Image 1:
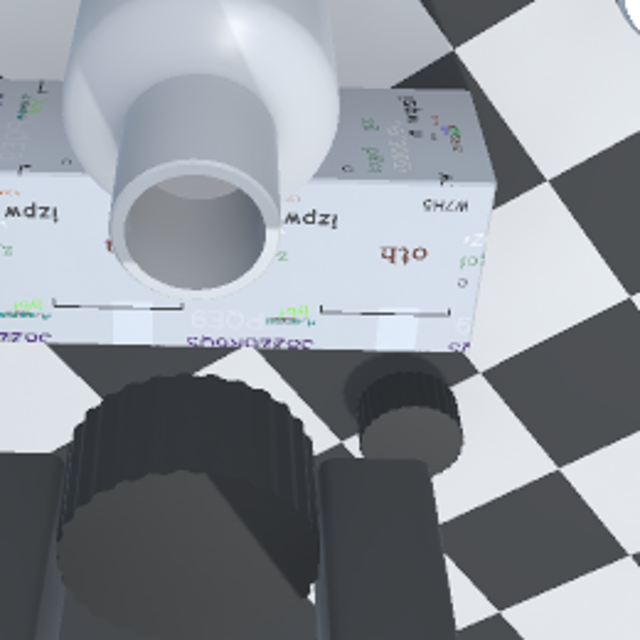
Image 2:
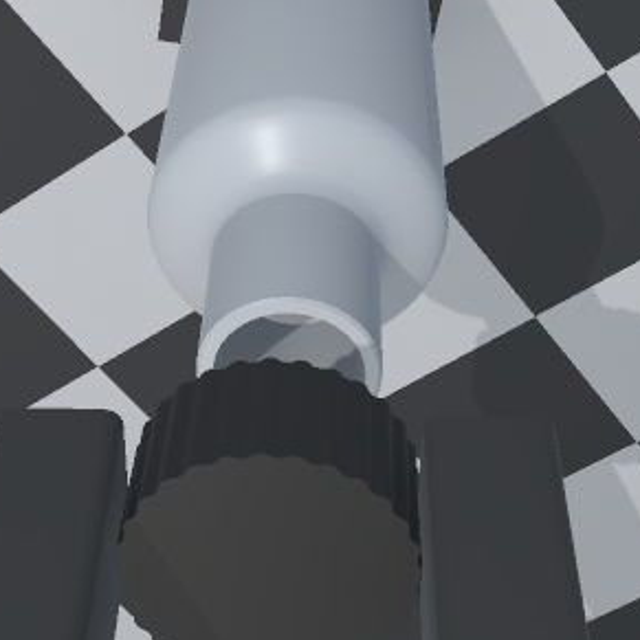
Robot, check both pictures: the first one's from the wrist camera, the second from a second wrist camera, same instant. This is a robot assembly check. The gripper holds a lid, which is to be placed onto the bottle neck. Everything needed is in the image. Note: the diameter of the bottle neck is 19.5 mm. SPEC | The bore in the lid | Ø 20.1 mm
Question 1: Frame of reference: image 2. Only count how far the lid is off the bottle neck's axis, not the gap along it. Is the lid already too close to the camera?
Yes
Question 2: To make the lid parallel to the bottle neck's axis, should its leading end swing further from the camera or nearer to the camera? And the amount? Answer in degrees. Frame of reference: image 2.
Nearer, 3°
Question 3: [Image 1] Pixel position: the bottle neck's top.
(195, 234)
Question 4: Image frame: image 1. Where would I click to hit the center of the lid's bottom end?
(191, 462)
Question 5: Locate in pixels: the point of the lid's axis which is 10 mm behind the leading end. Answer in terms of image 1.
(189, 542)
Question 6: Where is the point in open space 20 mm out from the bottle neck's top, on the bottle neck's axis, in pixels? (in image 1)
(189, 351)
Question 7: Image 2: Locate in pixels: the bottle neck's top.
(289, 374)
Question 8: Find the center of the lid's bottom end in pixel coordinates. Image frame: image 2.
(276, 473)
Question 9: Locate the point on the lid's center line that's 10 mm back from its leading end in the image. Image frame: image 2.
(270, 556)
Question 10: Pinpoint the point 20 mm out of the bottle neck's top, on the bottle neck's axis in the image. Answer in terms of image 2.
(281, 514)
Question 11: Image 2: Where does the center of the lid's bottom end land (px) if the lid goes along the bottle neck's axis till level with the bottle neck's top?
(287, 297)
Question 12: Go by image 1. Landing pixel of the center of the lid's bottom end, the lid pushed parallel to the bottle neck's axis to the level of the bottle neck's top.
(197, 303)
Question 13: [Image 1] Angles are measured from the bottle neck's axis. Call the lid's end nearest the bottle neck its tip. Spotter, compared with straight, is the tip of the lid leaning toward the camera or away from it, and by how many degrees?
Toward the camera, 3°
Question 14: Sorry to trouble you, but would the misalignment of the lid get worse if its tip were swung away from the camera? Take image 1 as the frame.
No
